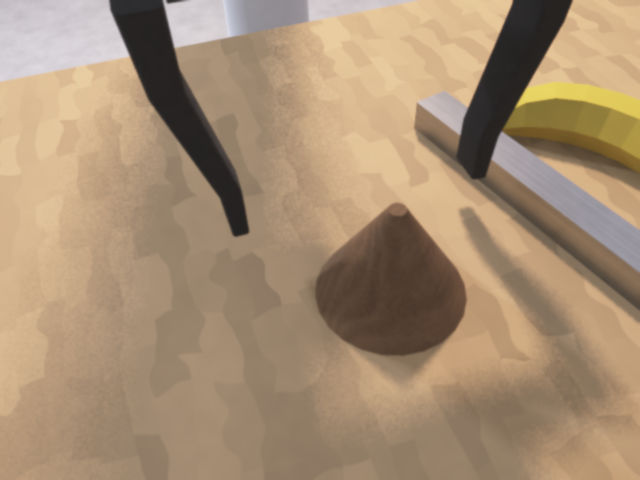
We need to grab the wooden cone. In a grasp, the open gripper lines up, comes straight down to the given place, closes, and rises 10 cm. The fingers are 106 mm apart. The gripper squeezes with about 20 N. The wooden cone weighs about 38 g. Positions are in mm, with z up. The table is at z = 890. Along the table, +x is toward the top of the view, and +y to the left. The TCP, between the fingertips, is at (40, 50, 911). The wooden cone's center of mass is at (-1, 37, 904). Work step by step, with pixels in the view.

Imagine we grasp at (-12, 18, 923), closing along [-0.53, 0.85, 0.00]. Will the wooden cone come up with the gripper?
Open fingertips: (330, 323) and (545, 205)
Their height above the table: 33 mm
Way in: clear.
The fingers overlap it by 5 mm from their tips.
They only catch its edge, so the first finger pushes it aside.
Answer: No
